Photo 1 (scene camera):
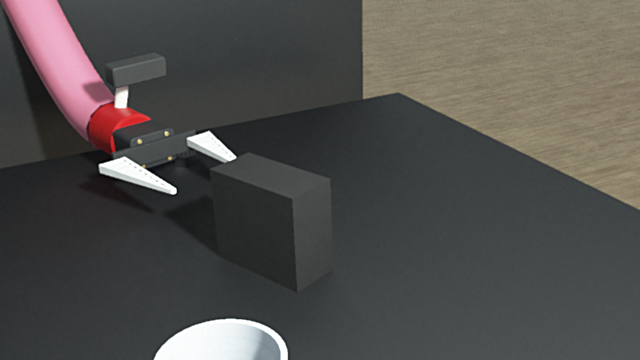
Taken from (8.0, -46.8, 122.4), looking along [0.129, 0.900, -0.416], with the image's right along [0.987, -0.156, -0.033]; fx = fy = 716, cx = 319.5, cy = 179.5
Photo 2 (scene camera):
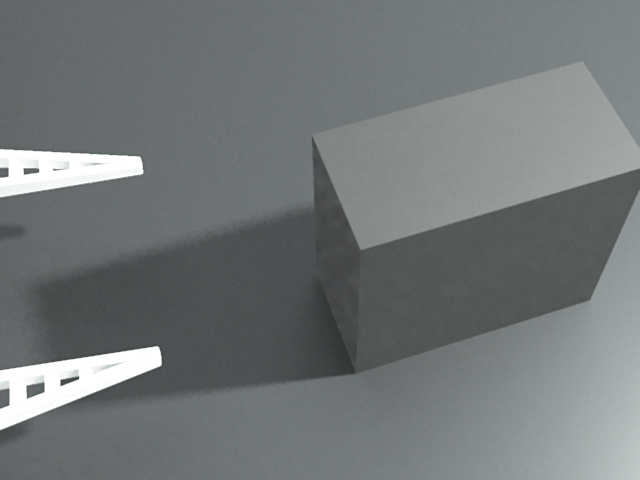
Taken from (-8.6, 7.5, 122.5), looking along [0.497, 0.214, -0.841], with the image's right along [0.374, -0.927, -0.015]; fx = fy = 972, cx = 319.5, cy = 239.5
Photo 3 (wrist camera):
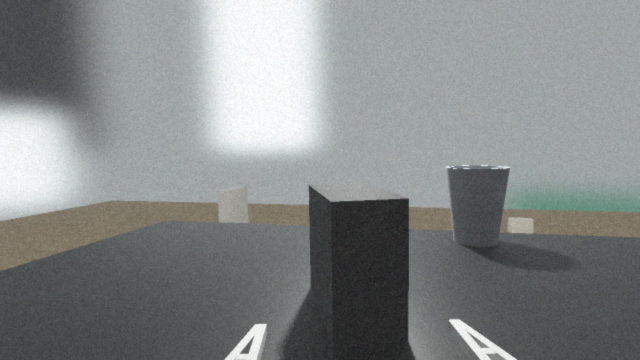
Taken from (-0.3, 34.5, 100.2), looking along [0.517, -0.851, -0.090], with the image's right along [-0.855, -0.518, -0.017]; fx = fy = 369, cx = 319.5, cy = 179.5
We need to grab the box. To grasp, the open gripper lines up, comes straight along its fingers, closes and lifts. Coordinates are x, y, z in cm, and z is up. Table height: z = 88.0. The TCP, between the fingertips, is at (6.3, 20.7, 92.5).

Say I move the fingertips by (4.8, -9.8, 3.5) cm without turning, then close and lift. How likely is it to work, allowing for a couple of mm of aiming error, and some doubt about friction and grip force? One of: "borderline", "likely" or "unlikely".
likely

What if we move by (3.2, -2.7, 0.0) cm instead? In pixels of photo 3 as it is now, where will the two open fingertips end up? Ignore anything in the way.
(251, 292) and (397, 289)
